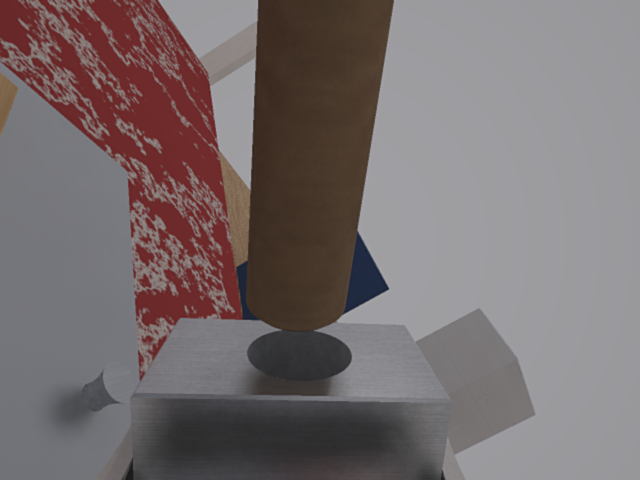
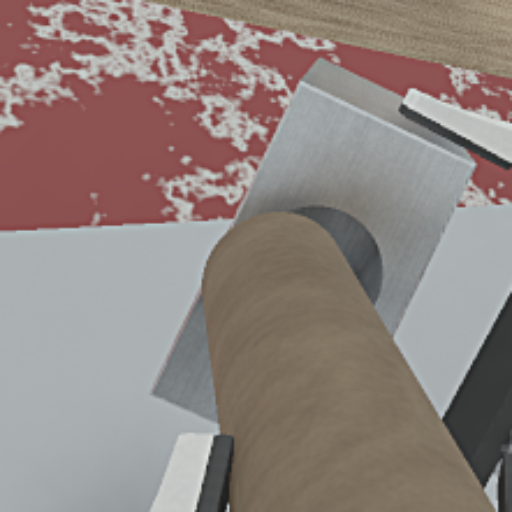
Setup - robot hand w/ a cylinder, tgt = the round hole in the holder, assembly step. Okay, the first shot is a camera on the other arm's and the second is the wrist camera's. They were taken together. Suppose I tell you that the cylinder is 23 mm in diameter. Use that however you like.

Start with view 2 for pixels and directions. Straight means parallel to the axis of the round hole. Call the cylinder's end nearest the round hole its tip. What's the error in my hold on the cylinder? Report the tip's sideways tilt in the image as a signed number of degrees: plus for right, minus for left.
-12°
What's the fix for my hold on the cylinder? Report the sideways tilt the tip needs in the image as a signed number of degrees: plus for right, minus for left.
12°
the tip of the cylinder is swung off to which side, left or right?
left
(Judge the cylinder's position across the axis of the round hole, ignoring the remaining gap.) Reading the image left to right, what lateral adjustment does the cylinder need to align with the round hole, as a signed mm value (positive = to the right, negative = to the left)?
+6.6 mm
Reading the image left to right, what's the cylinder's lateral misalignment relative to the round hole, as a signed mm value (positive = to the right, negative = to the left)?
-6.6 mm
